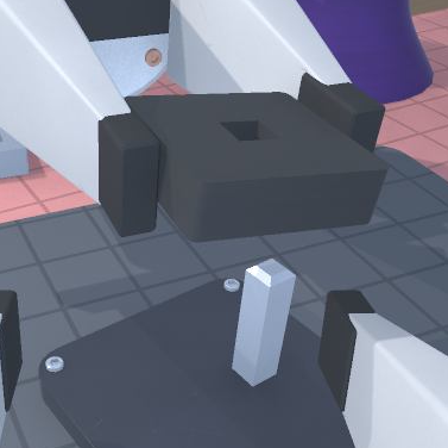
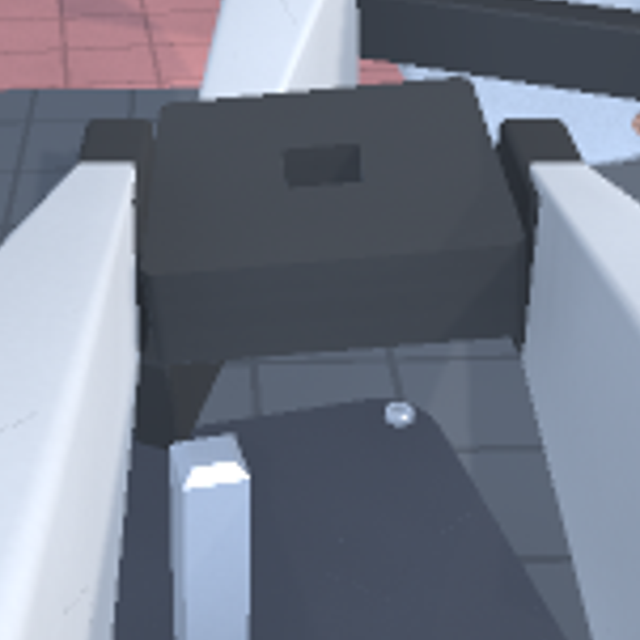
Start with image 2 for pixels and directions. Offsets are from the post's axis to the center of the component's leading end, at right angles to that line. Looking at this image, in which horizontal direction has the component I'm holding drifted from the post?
To the right.
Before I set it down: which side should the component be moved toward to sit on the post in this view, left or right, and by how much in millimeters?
Left, 12.9 millimeters
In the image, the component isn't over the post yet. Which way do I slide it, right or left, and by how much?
Left, 12.9 mm
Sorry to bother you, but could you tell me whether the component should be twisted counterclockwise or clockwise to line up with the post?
Counterclockwise
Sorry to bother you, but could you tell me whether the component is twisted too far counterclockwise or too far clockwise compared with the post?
Clockwise
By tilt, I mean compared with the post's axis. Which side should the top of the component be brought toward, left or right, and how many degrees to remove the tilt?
Right, 6°
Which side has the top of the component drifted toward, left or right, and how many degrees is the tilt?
Left, 6°
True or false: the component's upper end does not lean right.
true
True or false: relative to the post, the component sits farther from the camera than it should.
True
